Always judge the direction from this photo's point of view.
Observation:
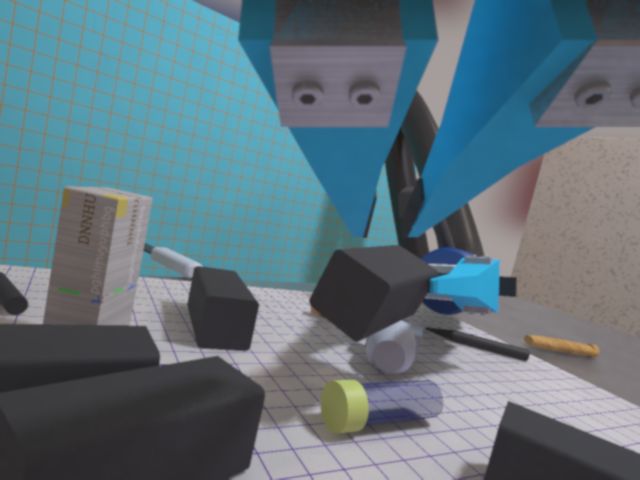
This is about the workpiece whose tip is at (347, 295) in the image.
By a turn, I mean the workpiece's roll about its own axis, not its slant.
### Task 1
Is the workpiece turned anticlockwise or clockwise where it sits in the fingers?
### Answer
Clockwise
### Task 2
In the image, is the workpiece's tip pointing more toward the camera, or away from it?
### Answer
Toward
